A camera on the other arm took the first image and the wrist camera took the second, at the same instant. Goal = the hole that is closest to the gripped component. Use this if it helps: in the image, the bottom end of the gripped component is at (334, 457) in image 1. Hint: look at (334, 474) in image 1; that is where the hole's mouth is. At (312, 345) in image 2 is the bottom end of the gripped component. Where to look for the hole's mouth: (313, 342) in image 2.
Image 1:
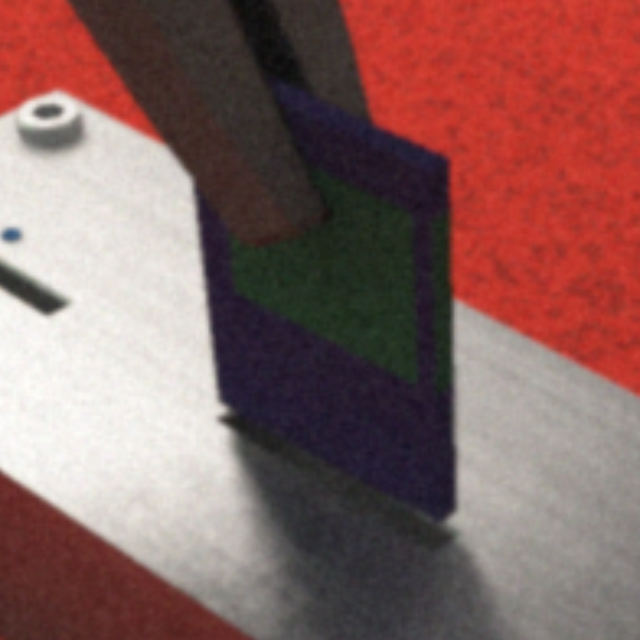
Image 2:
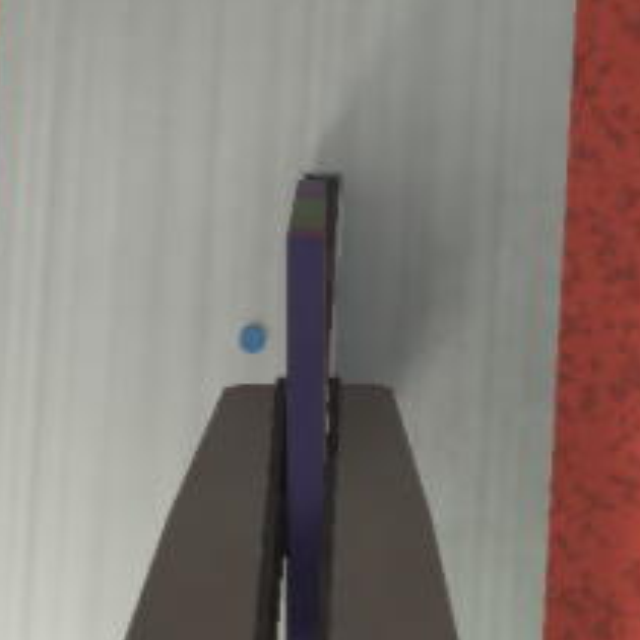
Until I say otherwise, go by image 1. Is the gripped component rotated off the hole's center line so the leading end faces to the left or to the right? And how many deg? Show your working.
Leading end at (334, 457)
30 mm back along its center line: (311, 128)
If it were straight, that would be at (318, 119)
The difference has a component of 7.7 px to the left
At about 14.19 px/mm, that's 7.7 / 14.19 = 0.5 mm
Its rear end leans asin(0.5 / 30) = 1° that way, so its leading end points to the right
Final answer: 1° right

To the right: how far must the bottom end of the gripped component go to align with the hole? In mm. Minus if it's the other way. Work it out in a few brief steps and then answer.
Leading end at (334, 457), hole at (334, 474)
Gap along the axis ≈ 1.8 mm
Pushed straight in, it lands at (335, 474)
Its miss has a component of 0.9 px to the right
Scale that way ≈ 12.44 px/mm
Offset = 0.9 / 12.44 = 0.1 mm
Final answer: -0.1

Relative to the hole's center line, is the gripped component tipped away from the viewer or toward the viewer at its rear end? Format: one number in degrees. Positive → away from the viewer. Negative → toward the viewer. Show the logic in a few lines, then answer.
If it were straight, the gripped component would be seen about 53° from end-on
It's seen about 50° from end-on
Its rear end leans 53 - 50 = 3° toward the viewer, so its leading end points away from the viewer
Final answer: -3

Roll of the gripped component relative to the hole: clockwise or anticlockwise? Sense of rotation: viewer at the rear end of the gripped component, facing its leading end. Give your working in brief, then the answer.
Across its leading end, its midline runs from (226, 398) to (448, 519)
Matched to the hole, that would run from (232, 394) to (443, 523)
So it's rolled about 3° anticlockwise
Final answer: anticlockwise
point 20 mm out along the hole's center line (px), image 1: (324, 261)
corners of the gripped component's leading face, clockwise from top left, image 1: (217, 404), (235, 392), (457, 512), (440, 526)
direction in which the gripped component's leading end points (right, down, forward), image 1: [0.03, 0.68, 0.73]
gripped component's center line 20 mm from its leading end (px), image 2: (308, 409)
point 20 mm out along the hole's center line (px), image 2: (296, 408)
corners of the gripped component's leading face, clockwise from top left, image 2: (297, 179), (326, 179), (326, 512), (297, 513)
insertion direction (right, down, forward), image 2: [0.00, 0.02, 1.00]
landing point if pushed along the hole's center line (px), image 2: (313, 340)

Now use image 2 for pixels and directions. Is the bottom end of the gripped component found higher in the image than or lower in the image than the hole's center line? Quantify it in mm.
0.1 mm higher
